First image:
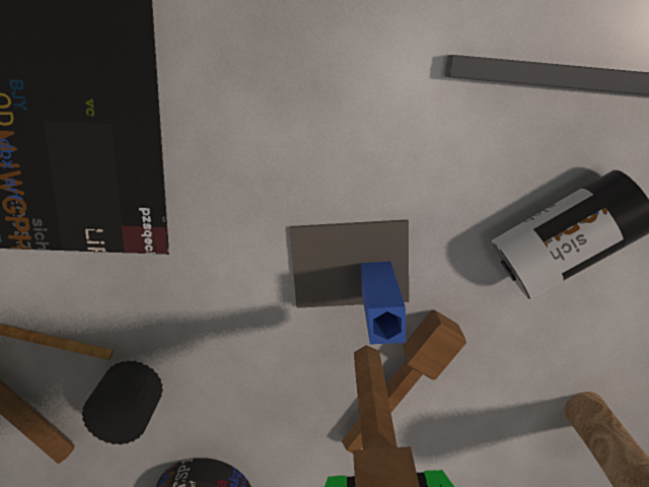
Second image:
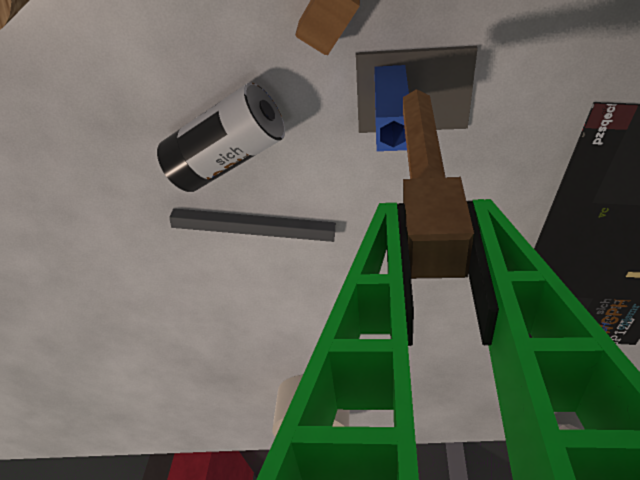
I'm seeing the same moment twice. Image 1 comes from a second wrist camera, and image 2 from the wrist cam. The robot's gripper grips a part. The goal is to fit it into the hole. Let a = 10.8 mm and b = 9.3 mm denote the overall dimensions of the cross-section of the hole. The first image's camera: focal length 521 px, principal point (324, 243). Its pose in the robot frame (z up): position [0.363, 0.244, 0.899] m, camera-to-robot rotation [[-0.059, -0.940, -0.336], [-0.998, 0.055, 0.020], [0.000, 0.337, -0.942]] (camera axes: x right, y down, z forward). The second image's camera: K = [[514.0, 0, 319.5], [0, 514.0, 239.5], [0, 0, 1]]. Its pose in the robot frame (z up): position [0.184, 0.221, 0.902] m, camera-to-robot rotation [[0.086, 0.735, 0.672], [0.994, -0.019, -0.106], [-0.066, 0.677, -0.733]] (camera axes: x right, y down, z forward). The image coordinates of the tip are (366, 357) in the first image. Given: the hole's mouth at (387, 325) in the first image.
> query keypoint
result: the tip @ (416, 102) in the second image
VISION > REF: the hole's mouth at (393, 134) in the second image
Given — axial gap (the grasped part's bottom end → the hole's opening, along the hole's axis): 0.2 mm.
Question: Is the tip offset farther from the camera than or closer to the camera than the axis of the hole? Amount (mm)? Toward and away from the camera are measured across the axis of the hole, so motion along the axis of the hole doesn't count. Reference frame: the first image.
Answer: farther, 10 mm

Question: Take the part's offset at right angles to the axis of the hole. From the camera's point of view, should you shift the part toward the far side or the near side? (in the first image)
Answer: The near side

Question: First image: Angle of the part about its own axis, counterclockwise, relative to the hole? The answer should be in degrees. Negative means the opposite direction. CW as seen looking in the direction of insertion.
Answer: +1

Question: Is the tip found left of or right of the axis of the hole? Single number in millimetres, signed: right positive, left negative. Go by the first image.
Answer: -9

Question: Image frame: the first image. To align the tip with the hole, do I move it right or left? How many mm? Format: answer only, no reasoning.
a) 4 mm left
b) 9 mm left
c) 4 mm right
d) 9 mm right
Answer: d
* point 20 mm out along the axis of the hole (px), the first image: (395, 358)
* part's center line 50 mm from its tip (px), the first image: (382, 466)
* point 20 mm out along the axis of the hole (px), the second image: (396, 167)
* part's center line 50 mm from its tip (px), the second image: (430, 196)
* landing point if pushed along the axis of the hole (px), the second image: (416, 102)
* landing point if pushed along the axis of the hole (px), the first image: (366, 357)
